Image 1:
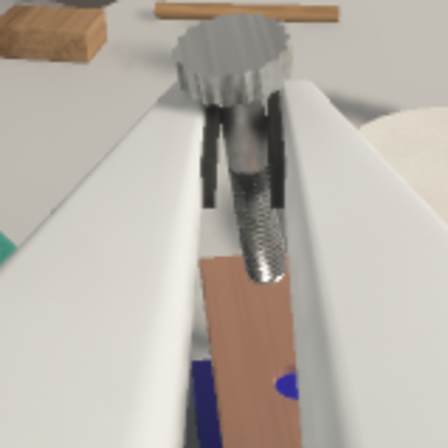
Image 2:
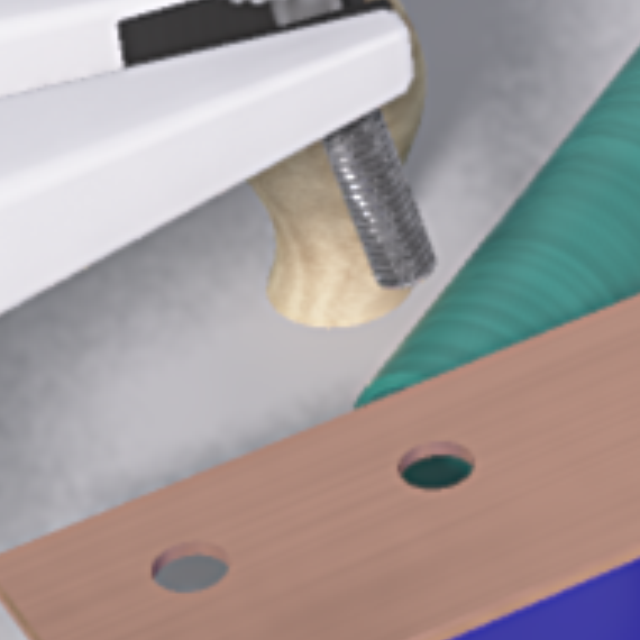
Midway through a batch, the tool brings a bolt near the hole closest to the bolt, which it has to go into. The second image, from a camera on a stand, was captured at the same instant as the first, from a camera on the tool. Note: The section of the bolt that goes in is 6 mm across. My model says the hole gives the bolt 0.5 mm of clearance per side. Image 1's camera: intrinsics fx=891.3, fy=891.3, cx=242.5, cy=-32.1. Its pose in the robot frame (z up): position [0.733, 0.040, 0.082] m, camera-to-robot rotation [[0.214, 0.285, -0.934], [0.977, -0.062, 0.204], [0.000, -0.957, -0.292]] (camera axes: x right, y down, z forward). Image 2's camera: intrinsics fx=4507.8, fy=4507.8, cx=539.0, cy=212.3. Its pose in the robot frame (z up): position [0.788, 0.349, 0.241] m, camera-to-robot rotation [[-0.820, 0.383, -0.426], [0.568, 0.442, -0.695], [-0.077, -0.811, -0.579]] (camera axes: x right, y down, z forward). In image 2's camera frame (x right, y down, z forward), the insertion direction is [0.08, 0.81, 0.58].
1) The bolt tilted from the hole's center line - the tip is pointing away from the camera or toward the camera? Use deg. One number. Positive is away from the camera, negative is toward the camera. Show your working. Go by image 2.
If it were straight, the bolt would be seen about 54° from end-on
It's seen about 59° from end-on
Its top leans 59 - 54 = 5° away from the camera, so its tip points toward the camera
Final answer: -5
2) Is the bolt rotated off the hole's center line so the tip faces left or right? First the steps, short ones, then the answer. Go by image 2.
Tip at [406, 271]
20 mm back along its center line: [336, 86]
If it were straight, that would be at [384, 85]
The difference has a component of 48.0 px left
At about 11.56 px/mm, that's 48.0 / 11.56 = 4.2 mm
Its top leans asin(4.2 / 20) = 12° that way, so its tip points right
Final answer: right
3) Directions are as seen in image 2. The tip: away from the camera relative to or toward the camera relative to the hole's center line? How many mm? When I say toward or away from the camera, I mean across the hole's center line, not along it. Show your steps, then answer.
Image 2: tip at [406, 271], hole at [436, 465]
Image 1: tip at [266, 269], hole at [297, 381]
Let g be the gap along the axis, d the offset away from image 2's camera, and s the offset to the right in image 2
s ≈ -0.6 mm
In image 2 it looks 17.4 mm out along the axis: 0.78 g + 0.62 d = 17.4
In image 1 it looks -4.7 mm across the axis (right is positive): -0.98 d + 0.22 s = -4.7
Solving: g = 18.6 mm, d = 4.7 mm
Final answer: away, 4.7 mm
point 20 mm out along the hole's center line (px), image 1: [300, 263]
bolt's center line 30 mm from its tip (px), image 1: [239, 95]
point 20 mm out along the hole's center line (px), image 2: [415, 288]
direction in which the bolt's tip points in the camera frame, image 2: [0.29, 0.81, 0.52]
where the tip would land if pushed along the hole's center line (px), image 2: [425, 434]
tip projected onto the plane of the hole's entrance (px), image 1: [265, 377]
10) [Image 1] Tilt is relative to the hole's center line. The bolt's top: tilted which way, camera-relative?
Toward the camera.
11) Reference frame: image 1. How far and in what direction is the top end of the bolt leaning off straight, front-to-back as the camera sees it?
11° toward the camera
